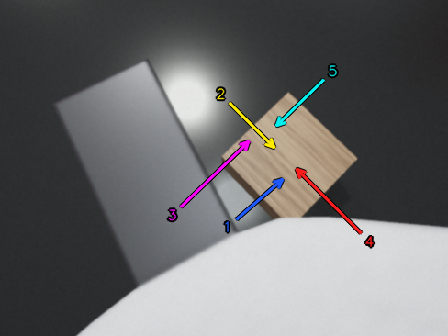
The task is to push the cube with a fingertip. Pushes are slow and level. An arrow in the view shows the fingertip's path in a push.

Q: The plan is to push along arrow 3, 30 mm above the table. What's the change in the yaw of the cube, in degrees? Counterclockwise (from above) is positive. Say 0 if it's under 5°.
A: -35
